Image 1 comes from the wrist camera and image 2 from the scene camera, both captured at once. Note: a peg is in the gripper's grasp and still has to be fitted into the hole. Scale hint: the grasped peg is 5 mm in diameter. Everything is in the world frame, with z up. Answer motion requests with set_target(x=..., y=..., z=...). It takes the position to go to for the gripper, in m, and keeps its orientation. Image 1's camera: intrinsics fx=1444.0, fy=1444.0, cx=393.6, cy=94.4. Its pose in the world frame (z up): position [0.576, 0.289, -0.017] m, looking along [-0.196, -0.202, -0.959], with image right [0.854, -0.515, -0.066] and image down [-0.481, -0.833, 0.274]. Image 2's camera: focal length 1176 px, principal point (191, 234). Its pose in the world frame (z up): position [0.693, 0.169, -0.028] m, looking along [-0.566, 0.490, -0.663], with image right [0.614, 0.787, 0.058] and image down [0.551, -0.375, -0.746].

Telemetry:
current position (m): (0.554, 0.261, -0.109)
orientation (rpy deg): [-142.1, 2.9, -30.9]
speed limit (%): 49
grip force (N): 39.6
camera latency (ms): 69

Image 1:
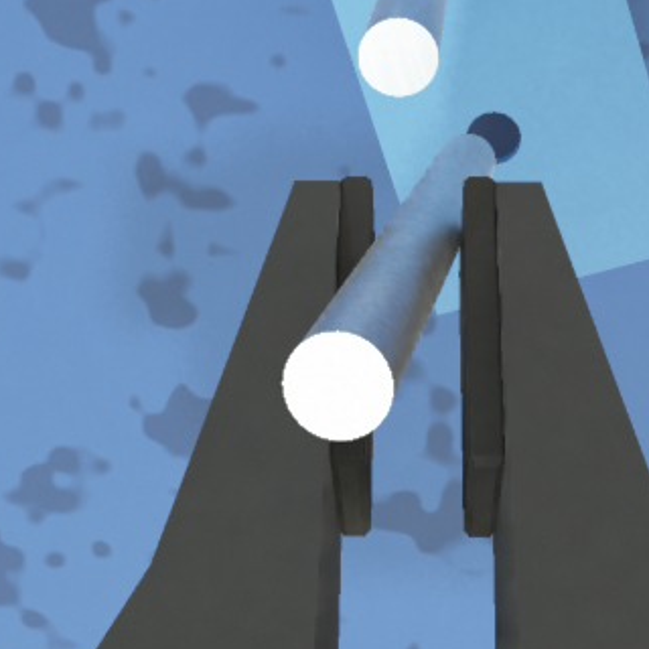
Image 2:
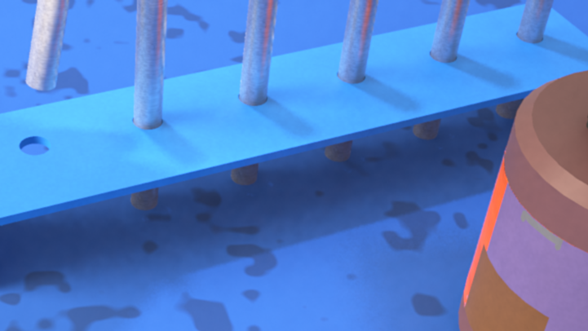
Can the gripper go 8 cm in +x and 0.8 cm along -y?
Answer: set_target(x=0.634, y=0.253, z=-0.109)
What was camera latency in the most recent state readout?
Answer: 69 ms
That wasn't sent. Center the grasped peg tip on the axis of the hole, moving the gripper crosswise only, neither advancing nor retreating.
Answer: set_target(x=0.555, y=0.259, z=-0.109)
